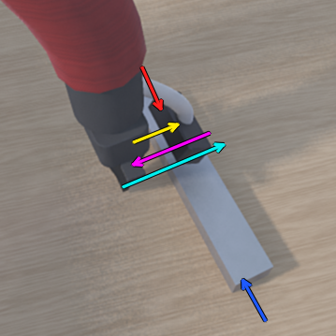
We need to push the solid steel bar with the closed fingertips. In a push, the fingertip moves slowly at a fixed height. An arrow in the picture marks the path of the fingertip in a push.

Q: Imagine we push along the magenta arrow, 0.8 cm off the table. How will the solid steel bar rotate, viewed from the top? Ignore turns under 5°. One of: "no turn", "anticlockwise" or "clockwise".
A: anticlockwise
